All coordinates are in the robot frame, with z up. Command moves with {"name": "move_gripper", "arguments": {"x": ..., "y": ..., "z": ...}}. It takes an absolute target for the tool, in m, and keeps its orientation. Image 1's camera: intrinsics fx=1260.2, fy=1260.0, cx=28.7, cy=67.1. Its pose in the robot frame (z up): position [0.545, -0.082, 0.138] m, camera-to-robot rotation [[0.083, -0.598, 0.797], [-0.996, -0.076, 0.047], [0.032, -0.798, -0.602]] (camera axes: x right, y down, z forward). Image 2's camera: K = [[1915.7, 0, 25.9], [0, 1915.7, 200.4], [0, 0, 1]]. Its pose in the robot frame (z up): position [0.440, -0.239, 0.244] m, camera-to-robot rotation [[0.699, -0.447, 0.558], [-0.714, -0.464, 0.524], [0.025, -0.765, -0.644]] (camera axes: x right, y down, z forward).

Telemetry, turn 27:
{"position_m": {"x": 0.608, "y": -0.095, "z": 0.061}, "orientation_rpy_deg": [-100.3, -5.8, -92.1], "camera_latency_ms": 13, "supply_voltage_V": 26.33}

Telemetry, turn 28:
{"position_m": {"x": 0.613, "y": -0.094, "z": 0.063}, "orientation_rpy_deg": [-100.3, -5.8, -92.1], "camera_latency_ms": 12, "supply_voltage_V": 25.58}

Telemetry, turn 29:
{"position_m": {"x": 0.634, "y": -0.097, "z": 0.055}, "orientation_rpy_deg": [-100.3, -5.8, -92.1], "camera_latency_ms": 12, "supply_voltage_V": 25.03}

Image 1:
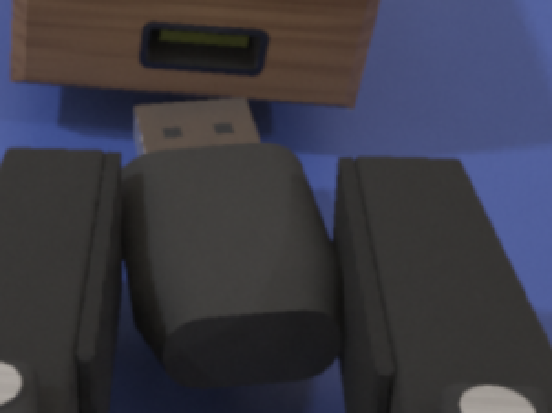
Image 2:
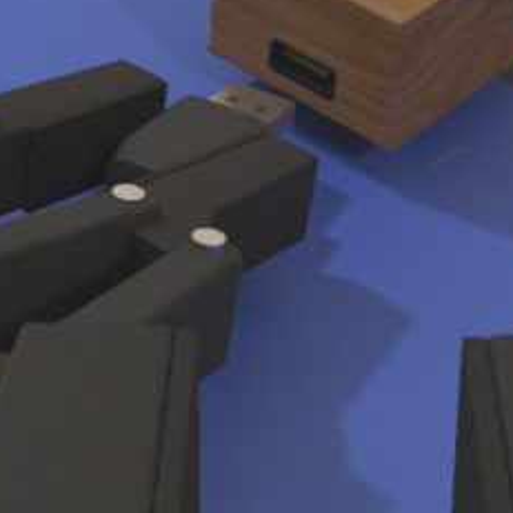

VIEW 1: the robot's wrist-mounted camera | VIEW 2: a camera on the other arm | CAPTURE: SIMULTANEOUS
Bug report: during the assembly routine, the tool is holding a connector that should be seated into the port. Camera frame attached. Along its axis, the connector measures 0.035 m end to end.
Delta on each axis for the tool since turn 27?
{"x": 0.026, "y": -0.002, "z": -0.006}
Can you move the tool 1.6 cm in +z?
{"name": "move_gripper", "arguments": {"x": 0.634, "y": -0.097, "z": 0.071}}
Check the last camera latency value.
12 ms
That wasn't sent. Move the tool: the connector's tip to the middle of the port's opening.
{"name": "move_gripper", "arguments": {"x": 0.642, "y": -0.098, "z": 0.058}}
